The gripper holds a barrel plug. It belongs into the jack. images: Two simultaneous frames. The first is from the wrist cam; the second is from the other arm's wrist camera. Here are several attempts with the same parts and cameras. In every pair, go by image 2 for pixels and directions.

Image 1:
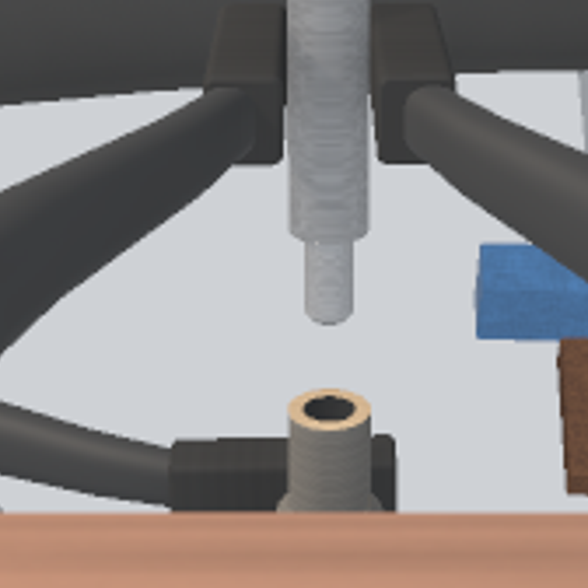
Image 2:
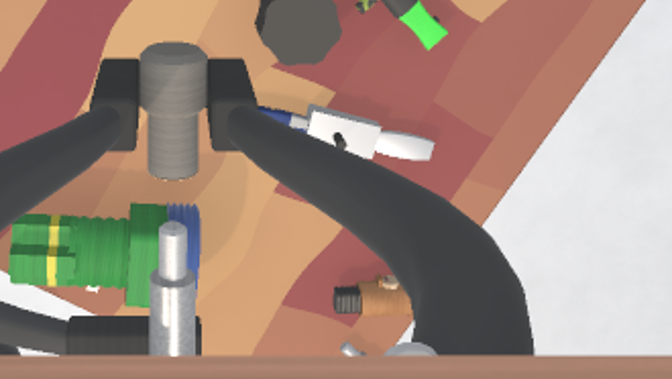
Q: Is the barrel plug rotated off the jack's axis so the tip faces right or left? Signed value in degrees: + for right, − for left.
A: 0
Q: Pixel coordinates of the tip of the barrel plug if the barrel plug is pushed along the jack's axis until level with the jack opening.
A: (172, 170)

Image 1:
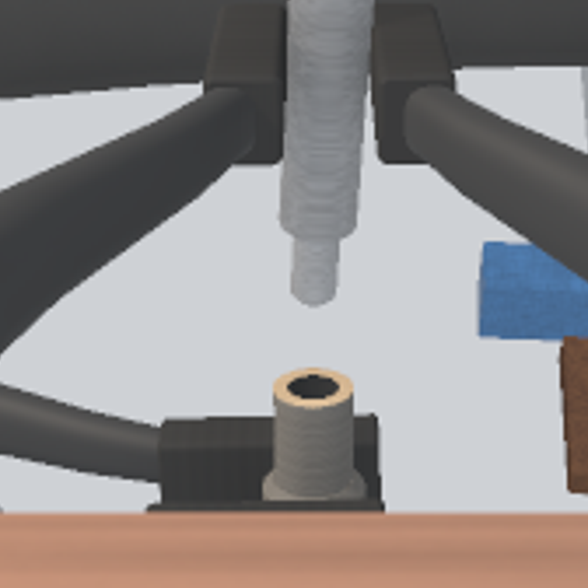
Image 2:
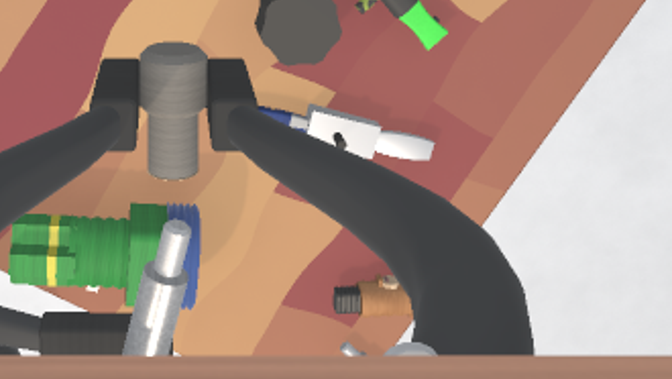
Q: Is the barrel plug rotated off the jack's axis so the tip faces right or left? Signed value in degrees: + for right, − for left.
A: 13
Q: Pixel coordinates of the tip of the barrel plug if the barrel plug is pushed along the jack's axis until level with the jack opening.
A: (178, 169)

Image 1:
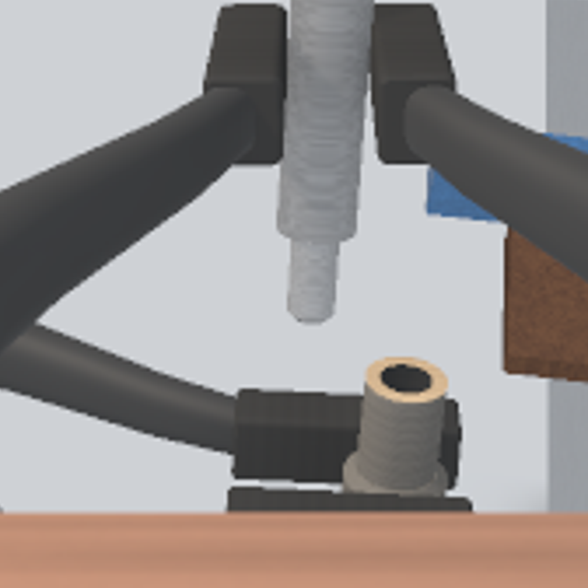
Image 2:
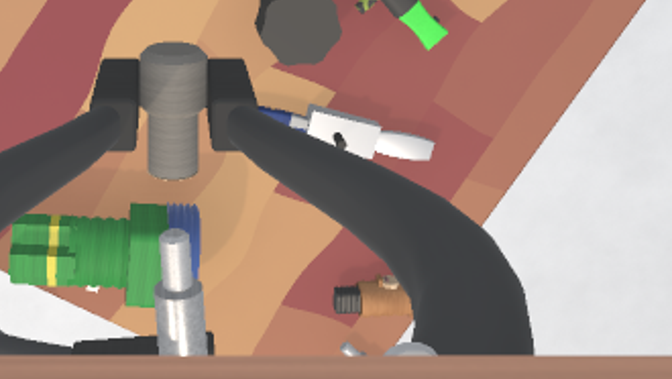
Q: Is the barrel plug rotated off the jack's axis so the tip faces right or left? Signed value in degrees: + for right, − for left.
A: -4
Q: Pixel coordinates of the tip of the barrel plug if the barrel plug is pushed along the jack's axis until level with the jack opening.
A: (173, 195)
